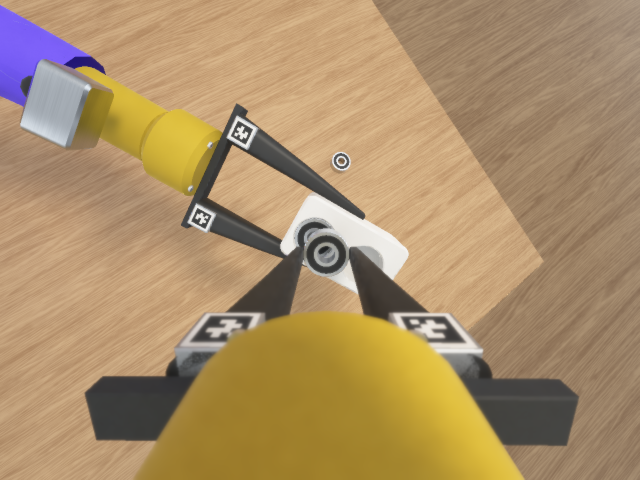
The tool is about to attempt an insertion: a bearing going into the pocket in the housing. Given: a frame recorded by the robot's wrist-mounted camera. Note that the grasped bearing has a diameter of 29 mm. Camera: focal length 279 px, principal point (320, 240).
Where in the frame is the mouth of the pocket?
(363, 265)
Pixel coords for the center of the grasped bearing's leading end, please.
(326, 249)
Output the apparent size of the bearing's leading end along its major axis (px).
43 px
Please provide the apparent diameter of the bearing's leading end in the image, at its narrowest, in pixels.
42 px
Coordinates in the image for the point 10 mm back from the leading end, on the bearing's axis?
(326, 253)
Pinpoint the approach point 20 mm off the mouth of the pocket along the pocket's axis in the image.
(366, 275)
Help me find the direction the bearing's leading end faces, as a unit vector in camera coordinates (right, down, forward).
[0.02, -0.19, 0.98]
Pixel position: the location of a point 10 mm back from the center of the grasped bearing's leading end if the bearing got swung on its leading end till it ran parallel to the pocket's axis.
(326, 254)
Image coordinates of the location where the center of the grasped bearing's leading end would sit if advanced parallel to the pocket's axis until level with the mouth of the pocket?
(326, 244)
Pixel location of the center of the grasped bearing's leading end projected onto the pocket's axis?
(365, 272)
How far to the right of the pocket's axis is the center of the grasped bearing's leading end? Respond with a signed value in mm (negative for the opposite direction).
-22.3
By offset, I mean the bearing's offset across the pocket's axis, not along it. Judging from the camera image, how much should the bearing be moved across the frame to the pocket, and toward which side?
22.3 mm toward the right
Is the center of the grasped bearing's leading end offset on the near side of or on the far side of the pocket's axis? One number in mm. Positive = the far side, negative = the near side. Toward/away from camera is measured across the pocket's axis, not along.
-21.4
